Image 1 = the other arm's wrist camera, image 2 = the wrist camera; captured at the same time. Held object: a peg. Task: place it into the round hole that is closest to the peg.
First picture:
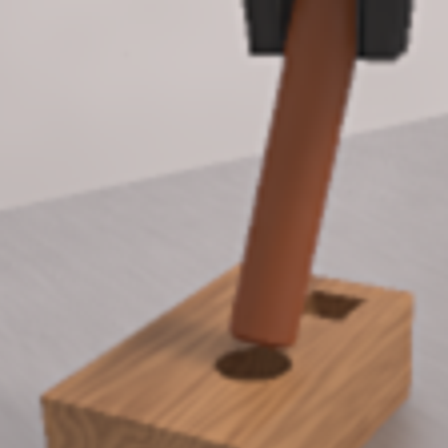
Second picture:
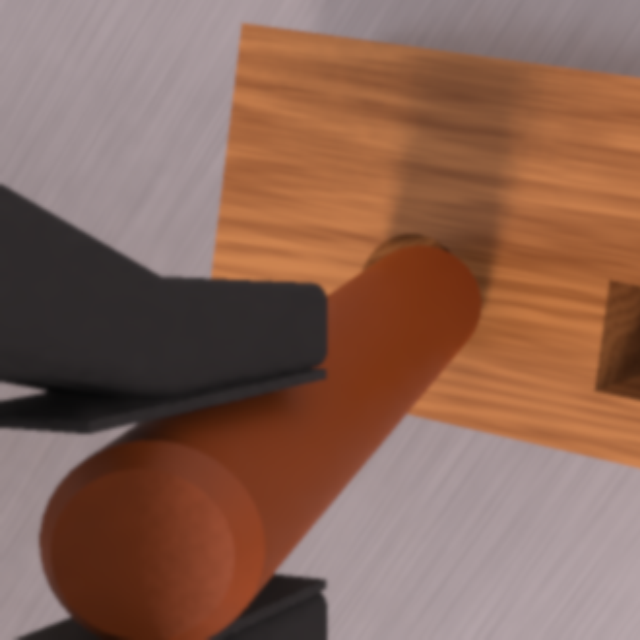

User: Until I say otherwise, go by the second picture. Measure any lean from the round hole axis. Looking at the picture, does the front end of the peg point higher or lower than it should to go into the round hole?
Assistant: higher
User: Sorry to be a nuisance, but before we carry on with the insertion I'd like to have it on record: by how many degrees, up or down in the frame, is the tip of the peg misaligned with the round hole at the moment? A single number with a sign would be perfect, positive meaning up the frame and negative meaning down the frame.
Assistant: +10°
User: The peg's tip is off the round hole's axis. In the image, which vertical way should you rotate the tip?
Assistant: Down
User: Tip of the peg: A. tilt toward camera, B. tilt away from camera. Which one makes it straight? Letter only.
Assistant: A
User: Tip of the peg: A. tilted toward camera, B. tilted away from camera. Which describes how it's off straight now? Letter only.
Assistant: B
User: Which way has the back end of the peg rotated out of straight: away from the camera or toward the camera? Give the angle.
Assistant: Toward the camera, 19°
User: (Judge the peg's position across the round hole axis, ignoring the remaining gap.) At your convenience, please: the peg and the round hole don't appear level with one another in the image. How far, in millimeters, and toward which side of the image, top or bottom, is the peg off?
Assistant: Toward the bottom, 1 mm
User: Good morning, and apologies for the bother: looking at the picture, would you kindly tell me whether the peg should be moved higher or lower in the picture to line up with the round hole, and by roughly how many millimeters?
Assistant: Higher, by 1 mm
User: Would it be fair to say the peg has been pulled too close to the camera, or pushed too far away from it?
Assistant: pulled
